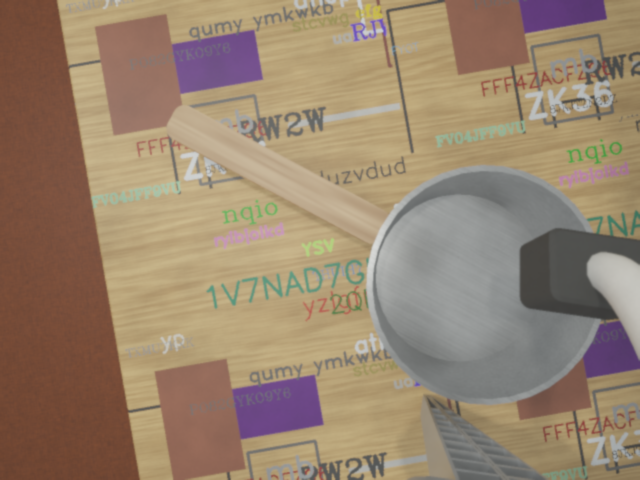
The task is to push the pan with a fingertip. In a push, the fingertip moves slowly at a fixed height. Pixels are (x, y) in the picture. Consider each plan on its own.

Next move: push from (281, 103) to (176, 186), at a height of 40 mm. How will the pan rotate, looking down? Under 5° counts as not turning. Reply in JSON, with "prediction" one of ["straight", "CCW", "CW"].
{"prediction": "CCW"}

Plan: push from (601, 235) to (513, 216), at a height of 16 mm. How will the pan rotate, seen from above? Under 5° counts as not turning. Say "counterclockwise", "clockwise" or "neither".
counterclockwise

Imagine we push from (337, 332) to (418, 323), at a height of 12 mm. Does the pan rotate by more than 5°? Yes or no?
Yes

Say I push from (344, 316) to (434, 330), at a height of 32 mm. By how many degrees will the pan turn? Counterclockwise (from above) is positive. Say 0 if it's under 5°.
23
